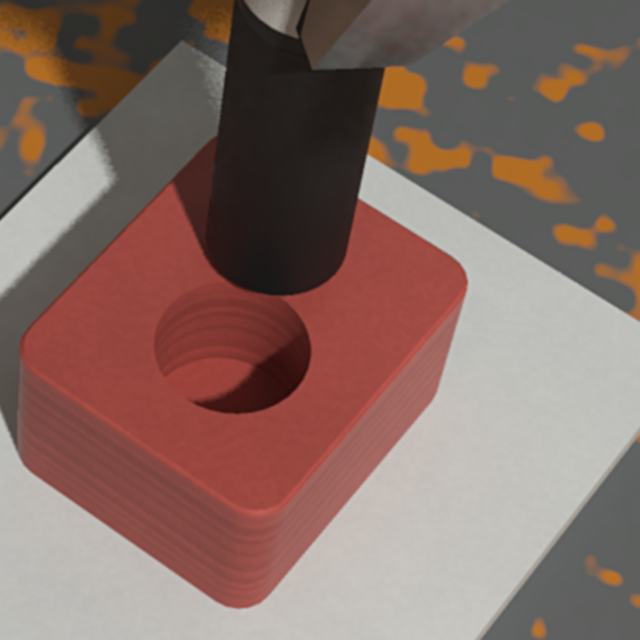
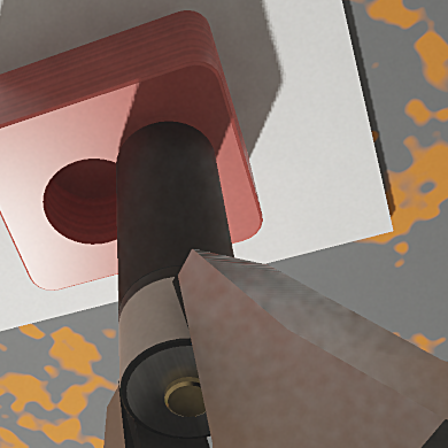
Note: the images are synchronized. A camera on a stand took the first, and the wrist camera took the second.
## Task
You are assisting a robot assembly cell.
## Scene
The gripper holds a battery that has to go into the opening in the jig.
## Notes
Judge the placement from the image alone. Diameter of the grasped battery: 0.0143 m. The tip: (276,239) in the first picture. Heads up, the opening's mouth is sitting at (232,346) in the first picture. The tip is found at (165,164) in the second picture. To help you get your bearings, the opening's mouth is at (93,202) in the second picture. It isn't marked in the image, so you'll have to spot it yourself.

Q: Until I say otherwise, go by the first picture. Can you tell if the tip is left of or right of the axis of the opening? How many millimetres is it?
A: right, 2.6 mm
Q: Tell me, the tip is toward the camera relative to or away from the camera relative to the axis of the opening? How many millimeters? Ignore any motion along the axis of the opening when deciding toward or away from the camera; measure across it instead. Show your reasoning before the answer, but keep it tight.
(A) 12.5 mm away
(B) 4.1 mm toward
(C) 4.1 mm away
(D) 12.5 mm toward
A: The first picture: tip at (276,239), opening at (232,346)
The second picture: tip at (165,164), opening at (93,202)
Let g be the gap along the axis, d the offset away from the first picture's camera, and s the offset to the right in the first picture
s ≈ 2.6 mm
In the first picture it looks 11.3 mm out along the axis: 0.55 g + 0.84 d - 0.01 s = 11.3
In the second picture it looks -5.8 mm out along the axis: 0.52 g - 0.64 d + 0.57 s = -5.8
Solving: g = 1.4 mm, d = 12.5 mm
Answer: A
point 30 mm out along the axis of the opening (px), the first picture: (261,160)
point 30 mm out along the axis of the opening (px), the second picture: (90,323)
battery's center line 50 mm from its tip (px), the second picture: (188,392)
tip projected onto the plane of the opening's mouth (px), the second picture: (164,159)
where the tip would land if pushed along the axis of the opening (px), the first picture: (275,248)
